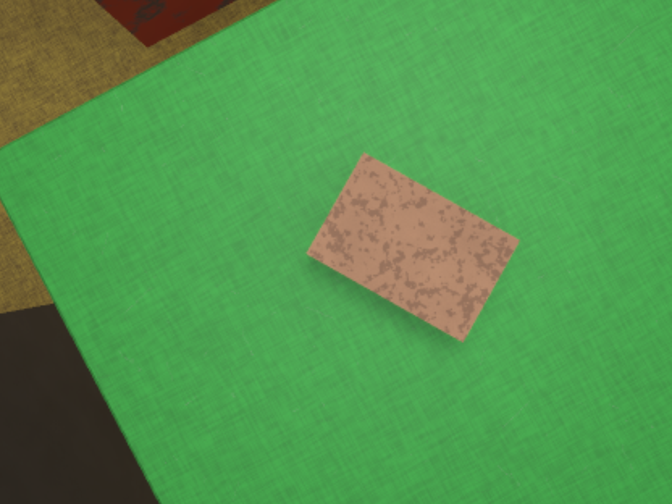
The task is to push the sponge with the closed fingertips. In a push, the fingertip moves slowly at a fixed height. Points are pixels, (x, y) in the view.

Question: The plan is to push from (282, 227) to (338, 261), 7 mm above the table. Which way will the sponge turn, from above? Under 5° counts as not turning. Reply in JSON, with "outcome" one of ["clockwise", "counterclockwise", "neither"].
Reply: {"outcome": "counterclockwise"}
